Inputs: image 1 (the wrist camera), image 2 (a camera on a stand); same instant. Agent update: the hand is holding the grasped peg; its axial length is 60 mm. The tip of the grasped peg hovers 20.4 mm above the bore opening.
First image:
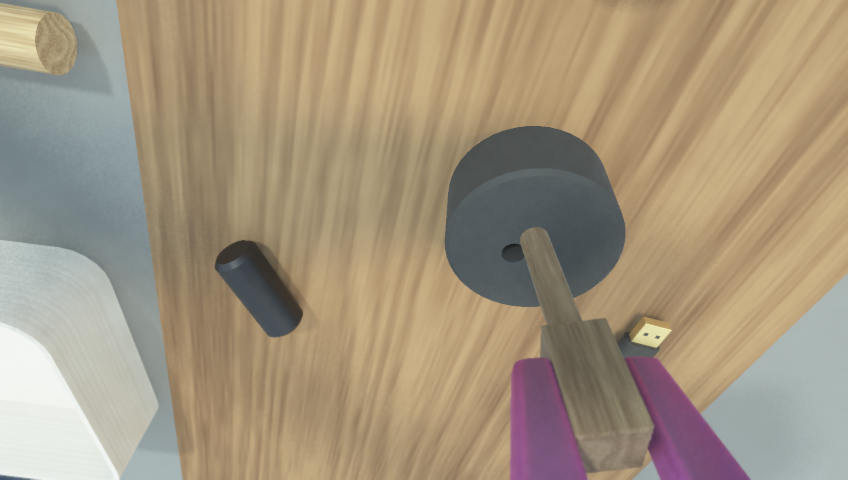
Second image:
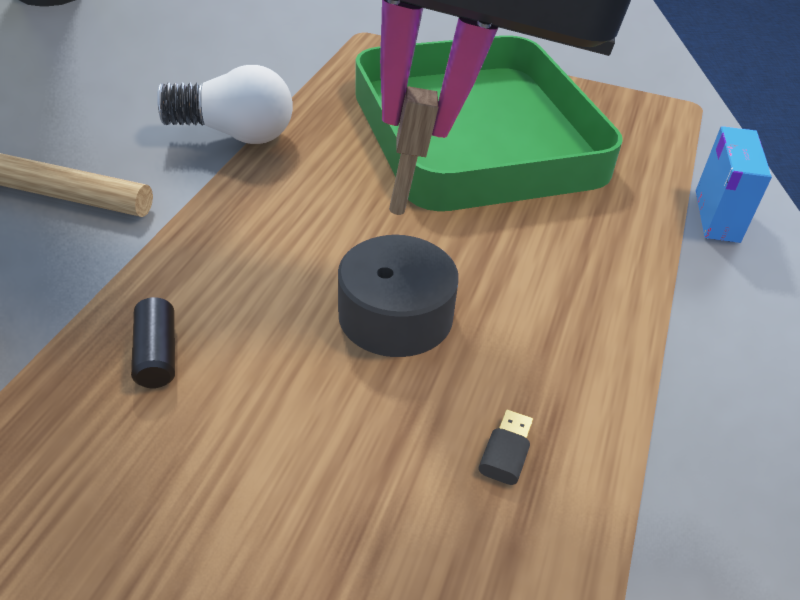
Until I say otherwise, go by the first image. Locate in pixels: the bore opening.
[513, 253]

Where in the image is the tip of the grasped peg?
[534, 238]

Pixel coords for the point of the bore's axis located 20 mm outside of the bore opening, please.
[517, 296]

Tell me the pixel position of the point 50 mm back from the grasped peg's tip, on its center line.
[592, 402]

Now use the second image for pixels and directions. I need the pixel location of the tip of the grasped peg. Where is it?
[397, 209]

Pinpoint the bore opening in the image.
[385, 272]

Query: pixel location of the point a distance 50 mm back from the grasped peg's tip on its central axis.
[417, 117]

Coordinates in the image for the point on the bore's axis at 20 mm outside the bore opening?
[386, 239]

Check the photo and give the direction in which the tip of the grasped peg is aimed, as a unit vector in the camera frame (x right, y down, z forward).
[-0.18, 0.70, 0.70]

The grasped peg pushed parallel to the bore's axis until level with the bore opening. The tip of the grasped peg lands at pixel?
[395, 243]

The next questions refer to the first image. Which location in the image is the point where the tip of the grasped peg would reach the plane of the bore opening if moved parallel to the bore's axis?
[527, 195]

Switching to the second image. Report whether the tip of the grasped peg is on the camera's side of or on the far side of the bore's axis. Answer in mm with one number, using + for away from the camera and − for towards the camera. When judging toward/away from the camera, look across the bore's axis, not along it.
22.0

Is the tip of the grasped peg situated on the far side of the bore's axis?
yes

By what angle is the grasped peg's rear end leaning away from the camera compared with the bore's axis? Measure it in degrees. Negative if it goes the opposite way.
-1

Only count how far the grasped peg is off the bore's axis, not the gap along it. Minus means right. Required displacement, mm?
4.1 mm

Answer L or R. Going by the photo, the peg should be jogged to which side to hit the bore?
L

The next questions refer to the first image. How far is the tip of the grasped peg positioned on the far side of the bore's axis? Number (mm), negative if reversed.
-21.5
